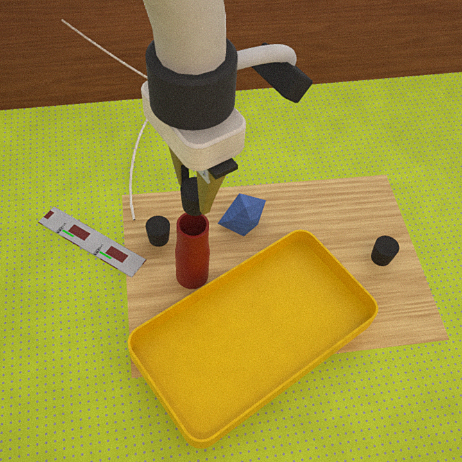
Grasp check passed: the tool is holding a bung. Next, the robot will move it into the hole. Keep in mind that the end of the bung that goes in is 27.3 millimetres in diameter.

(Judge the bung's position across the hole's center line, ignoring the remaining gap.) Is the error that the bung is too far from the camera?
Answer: Yes
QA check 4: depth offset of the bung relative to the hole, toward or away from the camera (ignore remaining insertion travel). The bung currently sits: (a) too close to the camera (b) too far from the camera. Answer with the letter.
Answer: b
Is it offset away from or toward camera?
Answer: Away
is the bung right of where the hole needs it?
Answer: yes
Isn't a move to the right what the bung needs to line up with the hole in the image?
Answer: No
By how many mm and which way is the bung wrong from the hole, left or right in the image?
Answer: 1.6 mm right
